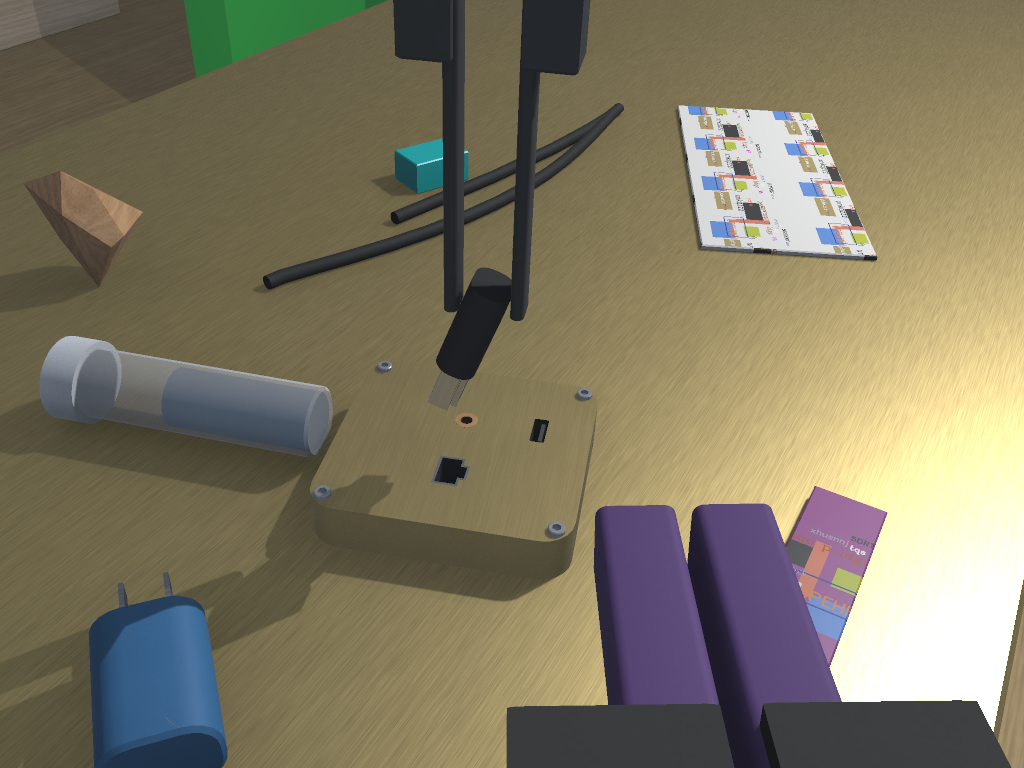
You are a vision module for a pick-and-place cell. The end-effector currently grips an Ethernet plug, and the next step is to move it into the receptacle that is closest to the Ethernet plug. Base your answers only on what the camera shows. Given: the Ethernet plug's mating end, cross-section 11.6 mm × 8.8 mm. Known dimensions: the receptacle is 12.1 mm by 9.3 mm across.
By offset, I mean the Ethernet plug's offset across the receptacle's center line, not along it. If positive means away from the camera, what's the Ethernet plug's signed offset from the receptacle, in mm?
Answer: +5 mm
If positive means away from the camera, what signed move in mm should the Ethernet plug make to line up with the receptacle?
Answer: -5 mm
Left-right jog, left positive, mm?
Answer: -2 mm
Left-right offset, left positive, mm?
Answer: 2 mm
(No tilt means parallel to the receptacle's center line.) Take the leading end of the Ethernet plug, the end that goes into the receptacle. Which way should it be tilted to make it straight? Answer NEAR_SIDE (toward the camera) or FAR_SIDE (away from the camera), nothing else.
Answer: NEAR_SIDE
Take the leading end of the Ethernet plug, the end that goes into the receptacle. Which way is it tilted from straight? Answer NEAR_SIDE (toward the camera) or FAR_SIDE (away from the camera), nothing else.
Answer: FAR_SIDE
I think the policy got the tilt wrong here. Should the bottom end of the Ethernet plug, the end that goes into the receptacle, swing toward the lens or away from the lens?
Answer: toward
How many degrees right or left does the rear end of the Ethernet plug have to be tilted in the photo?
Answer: 20° left.
